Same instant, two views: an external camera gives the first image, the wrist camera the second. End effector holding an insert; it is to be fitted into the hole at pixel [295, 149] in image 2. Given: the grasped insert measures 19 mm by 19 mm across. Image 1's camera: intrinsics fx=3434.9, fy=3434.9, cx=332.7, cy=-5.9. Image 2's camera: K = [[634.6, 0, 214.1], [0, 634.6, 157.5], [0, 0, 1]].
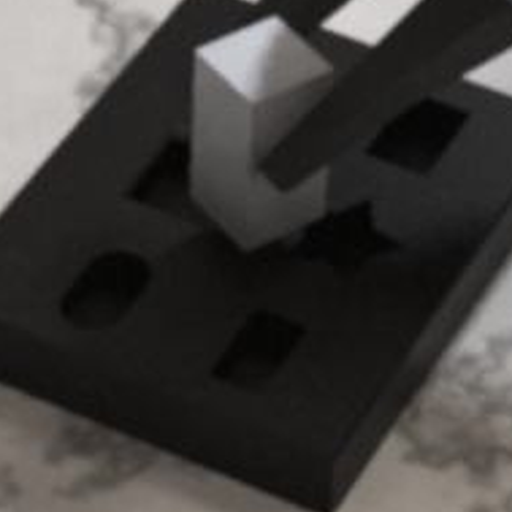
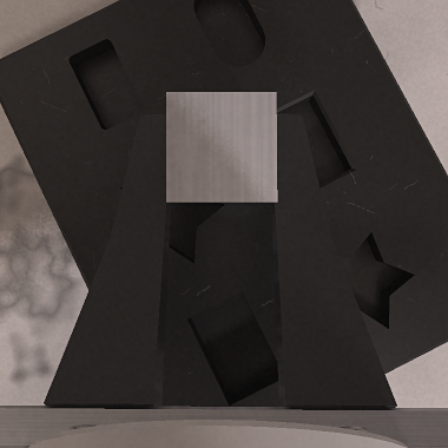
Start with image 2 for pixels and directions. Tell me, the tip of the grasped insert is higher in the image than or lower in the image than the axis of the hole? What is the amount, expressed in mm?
3.2 mm lower
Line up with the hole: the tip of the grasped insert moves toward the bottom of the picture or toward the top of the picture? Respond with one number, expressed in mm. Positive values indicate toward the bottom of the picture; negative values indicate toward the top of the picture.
-3.2
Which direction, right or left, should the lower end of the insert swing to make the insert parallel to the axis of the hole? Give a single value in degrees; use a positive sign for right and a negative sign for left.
1
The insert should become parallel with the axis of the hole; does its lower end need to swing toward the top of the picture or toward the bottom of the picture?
Down
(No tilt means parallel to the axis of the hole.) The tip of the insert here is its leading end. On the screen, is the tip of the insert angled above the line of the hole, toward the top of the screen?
Yes
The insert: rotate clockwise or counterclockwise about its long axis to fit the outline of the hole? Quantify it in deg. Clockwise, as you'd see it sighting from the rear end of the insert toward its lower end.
27° counterclockwise
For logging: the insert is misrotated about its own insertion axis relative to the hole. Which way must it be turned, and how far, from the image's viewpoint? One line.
counterclockwise 27 degrees
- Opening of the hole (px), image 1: (192, 181)
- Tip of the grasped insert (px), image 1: (257, 206)
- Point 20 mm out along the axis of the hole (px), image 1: (193, 108)
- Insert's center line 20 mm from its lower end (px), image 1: (260, 130)
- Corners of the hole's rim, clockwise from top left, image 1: (173, 134), (259, 167), (212, 228), (124, 194)
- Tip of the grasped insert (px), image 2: (220, 161)
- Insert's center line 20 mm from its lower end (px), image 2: (221, 154)
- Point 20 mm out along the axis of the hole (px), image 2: (305, 138)
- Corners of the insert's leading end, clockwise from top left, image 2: (179, 120), (261, 120), (261, 202), (179, 202)
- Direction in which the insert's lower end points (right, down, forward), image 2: [0.00, 0.07, 1.00]
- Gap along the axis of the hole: 5.5 mm
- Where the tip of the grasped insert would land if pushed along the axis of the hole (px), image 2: (220, 163)
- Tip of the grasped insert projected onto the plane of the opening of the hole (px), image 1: (256, 226)
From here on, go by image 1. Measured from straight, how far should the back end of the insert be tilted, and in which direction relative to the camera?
2°, toward the camera
